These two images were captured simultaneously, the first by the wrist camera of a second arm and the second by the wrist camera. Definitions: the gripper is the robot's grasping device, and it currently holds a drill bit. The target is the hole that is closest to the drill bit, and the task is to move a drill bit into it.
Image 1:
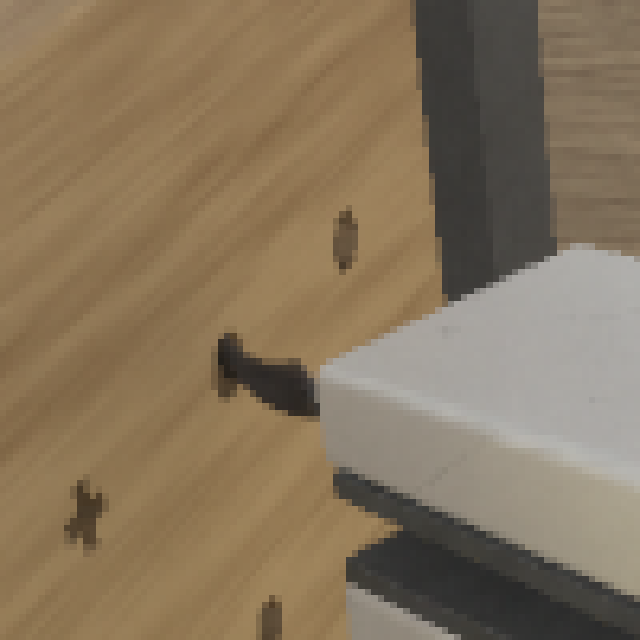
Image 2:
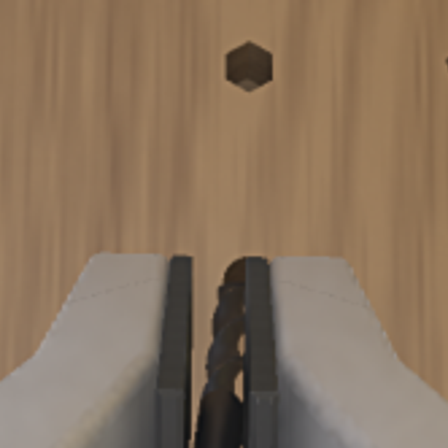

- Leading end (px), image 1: (228, 357)
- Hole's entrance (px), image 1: (228, 365)
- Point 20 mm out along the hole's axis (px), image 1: (498, 391)
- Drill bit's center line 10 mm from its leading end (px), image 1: (312, 396)
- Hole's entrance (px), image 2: (248, 281)
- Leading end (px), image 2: (236, 289)
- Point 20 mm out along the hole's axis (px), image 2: (252, 236)
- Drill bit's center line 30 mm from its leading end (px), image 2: (220, 419)
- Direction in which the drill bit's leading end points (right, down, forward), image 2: [0.05, -0.33, 0.94]
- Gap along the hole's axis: 0.6 mm
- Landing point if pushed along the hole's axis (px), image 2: (236, 291)
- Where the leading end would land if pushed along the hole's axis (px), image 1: (220, 356)

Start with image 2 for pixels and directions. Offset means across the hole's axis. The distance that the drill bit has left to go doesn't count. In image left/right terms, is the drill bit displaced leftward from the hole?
Yes

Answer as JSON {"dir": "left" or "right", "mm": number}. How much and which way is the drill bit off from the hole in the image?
{"dir": "left", "mm": 1.1}

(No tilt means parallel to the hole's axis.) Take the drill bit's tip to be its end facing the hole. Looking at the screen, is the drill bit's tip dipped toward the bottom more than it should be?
No

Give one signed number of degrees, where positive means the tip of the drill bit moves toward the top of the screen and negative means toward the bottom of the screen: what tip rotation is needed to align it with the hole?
-30.7

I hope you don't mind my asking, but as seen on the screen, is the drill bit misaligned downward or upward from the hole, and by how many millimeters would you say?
Downward, 0.9 mm

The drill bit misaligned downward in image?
Yes

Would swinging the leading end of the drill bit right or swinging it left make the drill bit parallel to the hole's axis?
Left

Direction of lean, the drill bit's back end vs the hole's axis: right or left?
Left

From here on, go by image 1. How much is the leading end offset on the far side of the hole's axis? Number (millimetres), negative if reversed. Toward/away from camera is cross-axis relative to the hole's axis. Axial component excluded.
-1.4

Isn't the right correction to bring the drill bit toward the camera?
No
